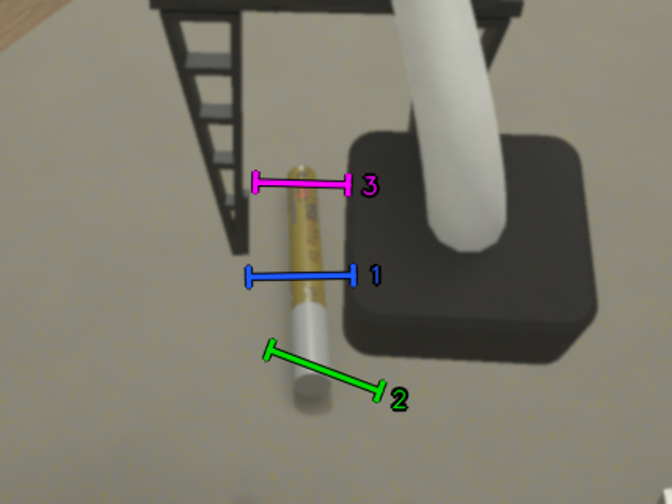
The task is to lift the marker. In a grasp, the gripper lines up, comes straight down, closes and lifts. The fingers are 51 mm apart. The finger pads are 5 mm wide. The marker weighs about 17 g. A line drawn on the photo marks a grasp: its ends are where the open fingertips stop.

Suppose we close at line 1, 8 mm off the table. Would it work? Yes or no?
Yes
